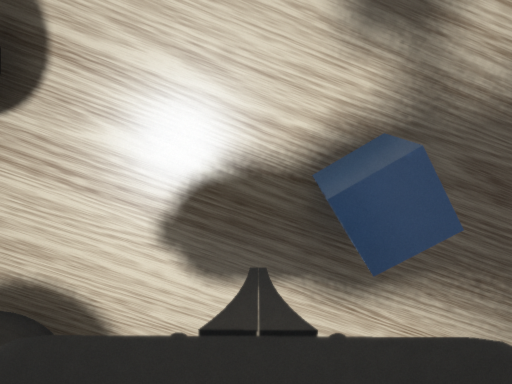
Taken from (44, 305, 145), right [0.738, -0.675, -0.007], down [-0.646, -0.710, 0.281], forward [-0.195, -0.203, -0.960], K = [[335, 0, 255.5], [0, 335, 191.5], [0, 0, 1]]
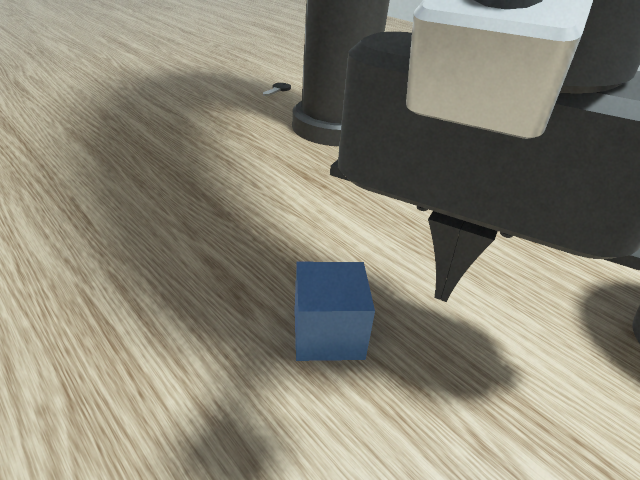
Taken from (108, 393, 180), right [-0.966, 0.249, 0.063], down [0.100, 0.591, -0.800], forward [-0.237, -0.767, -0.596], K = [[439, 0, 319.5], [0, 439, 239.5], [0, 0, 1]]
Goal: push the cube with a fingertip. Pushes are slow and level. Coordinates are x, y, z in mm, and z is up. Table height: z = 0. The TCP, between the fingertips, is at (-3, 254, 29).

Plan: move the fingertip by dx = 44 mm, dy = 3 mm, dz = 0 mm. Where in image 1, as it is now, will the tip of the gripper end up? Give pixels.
(342, 203)

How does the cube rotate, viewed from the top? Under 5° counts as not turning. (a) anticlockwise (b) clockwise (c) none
b

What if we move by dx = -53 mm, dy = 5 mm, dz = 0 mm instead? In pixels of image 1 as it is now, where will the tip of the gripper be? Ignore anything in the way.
(156, 348)

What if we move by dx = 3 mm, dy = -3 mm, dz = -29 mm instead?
(267, 248)
